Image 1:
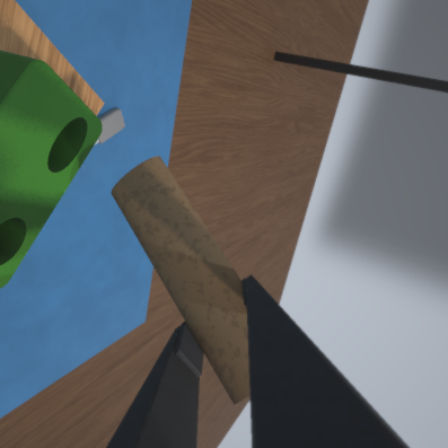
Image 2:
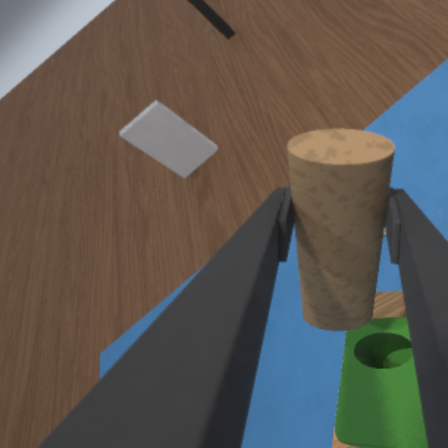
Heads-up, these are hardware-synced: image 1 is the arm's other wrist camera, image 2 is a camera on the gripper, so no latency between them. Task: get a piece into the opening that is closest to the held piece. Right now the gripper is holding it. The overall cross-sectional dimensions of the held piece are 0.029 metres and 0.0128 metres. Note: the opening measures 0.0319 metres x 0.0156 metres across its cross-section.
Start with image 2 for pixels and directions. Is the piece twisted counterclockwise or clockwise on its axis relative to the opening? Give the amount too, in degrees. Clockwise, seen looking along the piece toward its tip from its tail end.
Counterclockwise, 10°
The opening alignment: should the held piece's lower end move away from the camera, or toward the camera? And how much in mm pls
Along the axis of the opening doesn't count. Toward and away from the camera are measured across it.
Away, 0.5 mm
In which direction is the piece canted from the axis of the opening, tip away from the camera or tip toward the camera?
Away
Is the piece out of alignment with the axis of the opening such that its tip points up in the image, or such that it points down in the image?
Down
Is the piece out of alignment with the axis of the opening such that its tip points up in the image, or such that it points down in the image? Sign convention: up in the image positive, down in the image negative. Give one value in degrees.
-20
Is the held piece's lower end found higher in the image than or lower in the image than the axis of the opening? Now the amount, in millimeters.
Higher, 3.7 mm
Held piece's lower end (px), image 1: (136, 176)
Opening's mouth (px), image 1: (68, 144)
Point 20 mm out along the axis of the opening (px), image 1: (97, 155)
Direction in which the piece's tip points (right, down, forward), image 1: [-0.54, -0.79, 0.29]
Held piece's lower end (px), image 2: (337, 315)
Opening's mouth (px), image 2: (382, 350)
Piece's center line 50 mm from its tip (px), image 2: (339, 252)
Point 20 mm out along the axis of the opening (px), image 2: (361, 338)
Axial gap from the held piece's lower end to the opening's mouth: 43.6 mm
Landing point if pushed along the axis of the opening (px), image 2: (386, 342)
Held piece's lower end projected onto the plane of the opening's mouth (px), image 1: (70, 151)
